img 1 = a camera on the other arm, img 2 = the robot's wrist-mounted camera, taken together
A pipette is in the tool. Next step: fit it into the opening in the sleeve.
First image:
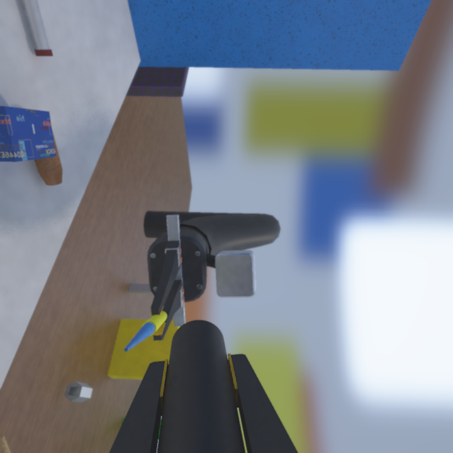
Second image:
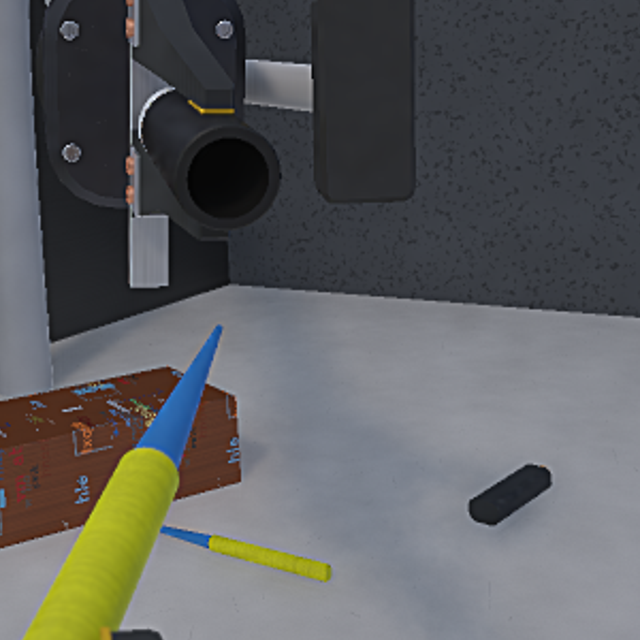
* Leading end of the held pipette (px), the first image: (125, 349)
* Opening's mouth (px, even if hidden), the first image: (198, 343)
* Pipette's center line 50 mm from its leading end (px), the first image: (148, 328)
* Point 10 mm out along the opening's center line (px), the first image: (197, 329)
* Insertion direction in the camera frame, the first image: [0.10, 0.18, -0.98]
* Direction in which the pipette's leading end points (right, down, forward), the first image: [0.09, -0.17, -0.98]
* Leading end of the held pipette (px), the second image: (219, 328)
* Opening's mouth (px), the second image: (228, 178)
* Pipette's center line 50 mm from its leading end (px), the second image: (150, 471)
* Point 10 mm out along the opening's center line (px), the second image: (240, 191)
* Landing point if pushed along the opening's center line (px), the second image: (216, 322)
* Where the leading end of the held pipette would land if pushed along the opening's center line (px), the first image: (124, 354)
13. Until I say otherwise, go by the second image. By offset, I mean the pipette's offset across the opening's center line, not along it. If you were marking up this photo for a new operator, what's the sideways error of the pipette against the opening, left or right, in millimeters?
Left, 1.6 mm
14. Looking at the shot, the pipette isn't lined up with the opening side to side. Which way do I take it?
Right
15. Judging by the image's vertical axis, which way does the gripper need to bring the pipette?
Up
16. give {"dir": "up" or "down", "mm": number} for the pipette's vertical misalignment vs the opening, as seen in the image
{"dir": "down", "mm": 24.9}
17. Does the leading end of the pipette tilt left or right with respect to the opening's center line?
Right
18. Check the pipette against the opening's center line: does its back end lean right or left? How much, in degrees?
Left, 20°
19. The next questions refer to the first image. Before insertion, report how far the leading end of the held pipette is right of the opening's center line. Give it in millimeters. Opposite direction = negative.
-23.8
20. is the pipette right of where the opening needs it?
no
